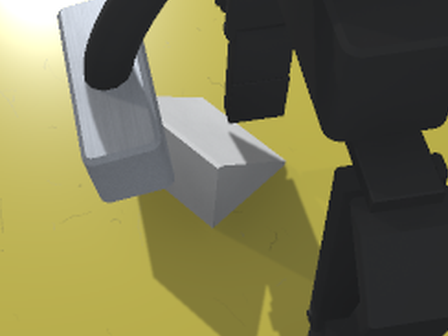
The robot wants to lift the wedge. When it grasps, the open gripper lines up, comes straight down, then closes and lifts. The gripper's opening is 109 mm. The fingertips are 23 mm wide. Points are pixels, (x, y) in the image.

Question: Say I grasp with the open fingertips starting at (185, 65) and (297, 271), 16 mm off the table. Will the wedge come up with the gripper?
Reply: Yes
